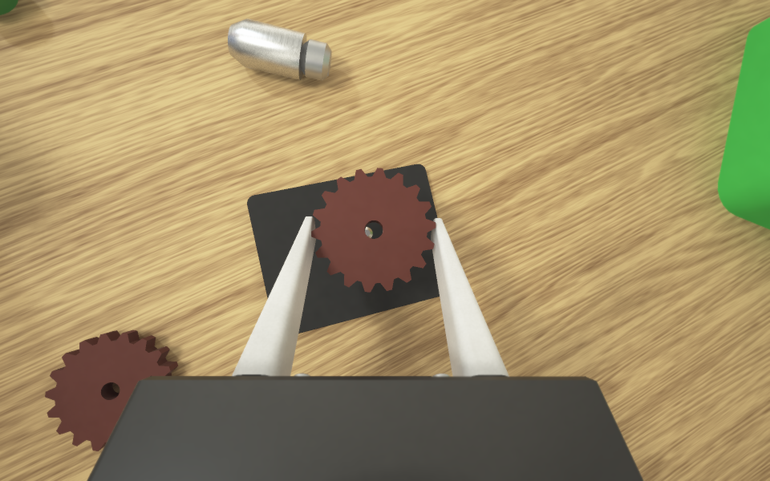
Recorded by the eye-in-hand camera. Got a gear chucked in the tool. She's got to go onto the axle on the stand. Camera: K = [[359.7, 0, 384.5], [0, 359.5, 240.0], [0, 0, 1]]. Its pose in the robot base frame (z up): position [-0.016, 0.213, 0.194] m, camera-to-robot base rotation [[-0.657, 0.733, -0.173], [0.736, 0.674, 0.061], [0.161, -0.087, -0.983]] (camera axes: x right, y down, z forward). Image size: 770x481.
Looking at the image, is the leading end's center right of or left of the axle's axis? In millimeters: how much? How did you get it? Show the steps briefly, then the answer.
Leading end at (373, 231), axle at (366, 233)
Gap along the axis ≈ 3.7 mm
Pushed straight on, it lands at (372, 231)
Its miss has a component of 6.1 px right
Scale that way ≈ 2.23 px/mm
Offset = 6.1 / 2.23 = 2.7 mm
So: right, 2.7 mm
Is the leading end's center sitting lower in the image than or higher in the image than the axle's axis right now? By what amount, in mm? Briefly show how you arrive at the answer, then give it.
Leading end at (373, 231), axle at (366, 233)
Gap along the axis ≈ 3.7 mm
Pushed straight on, it lands at (372, 231)
Its miss has a component of 1.1 px up in the image
Scale that way ≈ 2.23 px/mm
Offset = 1.1 / 2.23 = 0.5 mm
So: higher, 0.5 mm
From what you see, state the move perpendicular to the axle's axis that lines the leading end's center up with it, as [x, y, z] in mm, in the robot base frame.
[2.2, -1.7, 0.0]
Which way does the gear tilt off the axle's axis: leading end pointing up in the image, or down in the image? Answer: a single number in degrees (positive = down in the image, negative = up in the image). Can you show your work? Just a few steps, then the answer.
Leading end at (373, 231)
10 mm back along its center line: (373, 229)
If it were straight, that would be at (377, 228)
The difference has a component of 1.1 px down in the image
At about 2.42 px/mm, that's 1.1 / 2.42 = 0.5 mm
Its rear end leans asin(0.5 / 10) = 3° that way, so its leading end points up in the image
So: -3
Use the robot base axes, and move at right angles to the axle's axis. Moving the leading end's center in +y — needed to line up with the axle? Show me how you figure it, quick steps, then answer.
Move right ≈ -2.7 mm, along [-0.67, 0.75, 0.00]
Move down in the image ≈ 0.5 mm, along [0.75, 0.67, 0.00]
y: -2.7 × 0.75 + 0.5 × 0.67 = -1.7 mm
So: no
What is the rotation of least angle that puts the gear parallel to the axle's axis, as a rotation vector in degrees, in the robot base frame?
[-4, -7, 0]
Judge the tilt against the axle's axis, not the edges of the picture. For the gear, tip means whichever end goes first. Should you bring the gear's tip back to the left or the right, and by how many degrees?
The left, 7°
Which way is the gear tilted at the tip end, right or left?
Right
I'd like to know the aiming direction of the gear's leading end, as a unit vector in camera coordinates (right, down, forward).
[-0.03, 0.04, 1.00]
